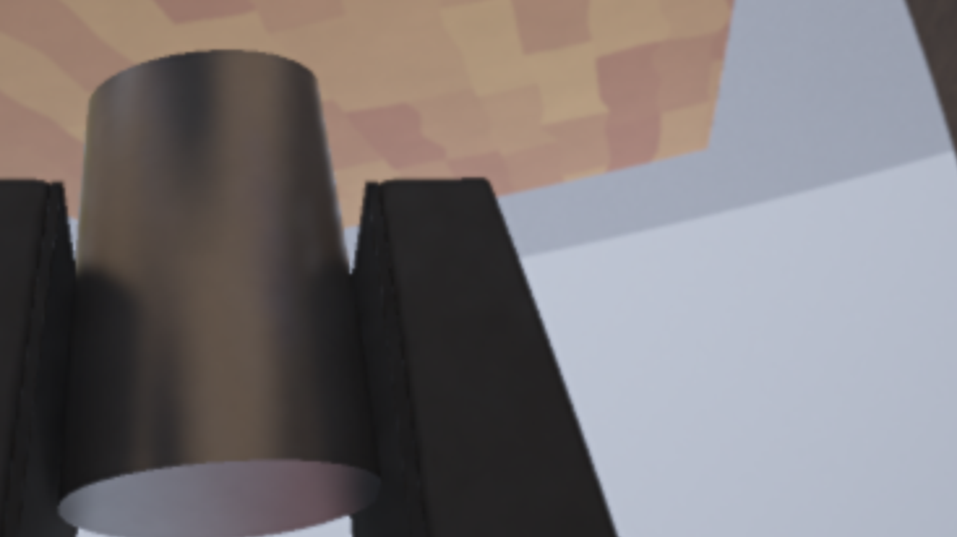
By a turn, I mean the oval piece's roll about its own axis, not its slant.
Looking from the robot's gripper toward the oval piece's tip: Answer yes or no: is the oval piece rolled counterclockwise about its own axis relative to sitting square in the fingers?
Yes

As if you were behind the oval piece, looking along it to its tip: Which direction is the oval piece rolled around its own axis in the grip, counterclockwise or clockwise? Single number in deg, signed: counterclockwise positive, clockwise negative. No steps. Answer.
7

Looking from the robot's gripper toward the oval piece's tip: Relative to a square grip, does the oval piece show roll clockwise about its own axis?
No

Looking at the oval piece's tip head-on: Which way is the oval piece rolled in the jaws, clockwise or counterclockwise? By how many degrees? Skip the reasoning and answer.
7° clockwise
